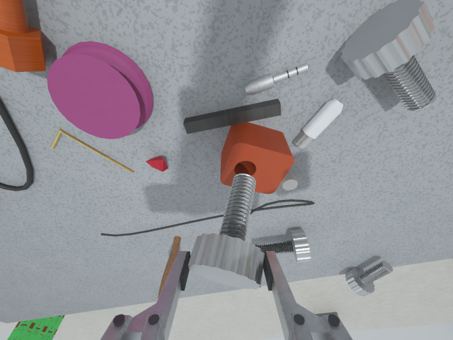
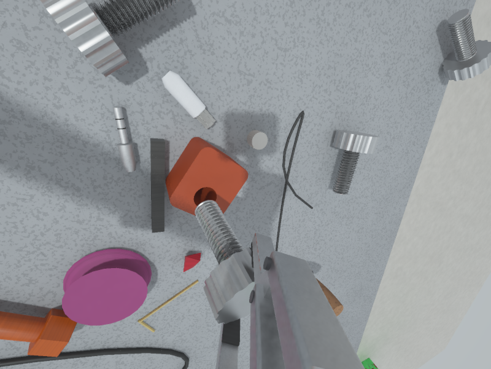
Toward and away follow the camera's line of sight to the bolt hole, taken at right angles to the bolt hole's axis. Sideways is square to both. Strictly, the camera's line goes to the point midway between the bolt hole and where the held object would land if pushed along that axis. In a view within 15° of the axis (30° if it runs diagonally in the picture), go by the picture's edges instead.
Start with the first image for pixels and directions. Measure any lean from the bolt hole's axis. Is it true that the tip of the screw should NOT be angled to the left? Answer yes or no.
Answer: no

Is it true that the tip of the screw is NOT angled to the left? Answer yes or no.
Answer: yes

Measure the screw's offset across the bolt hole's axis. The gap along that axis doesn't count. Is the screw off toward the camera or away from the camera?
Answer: toward the camera

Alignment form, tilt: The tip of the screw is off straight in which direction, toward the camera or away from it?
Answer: The tip is off straight by 10° toward the camera.
